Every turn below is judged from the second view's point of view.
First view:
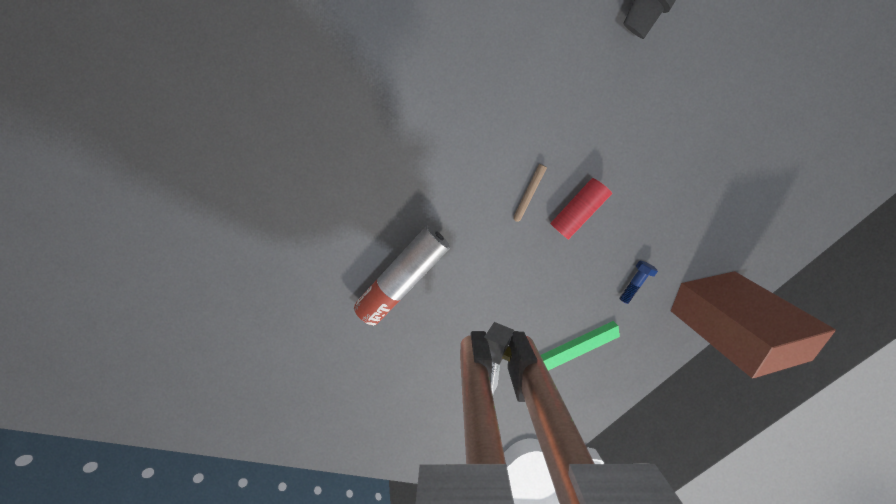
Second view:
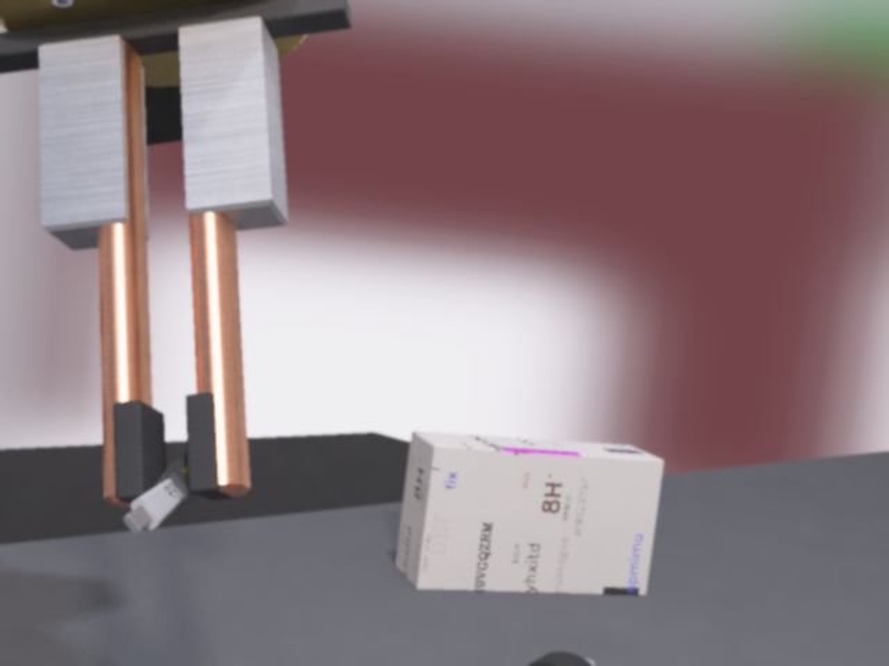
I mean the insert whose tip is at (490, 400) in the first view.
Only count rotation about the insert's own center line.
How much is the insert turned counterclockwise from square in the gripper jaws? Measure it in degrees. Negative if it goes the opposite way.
31

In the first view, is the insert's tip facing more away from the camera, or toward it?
away

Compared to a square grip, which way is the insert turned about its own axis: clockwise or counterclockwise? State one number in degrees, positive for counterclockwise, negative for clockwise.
31

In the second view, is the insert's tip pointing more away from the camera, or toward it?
toward
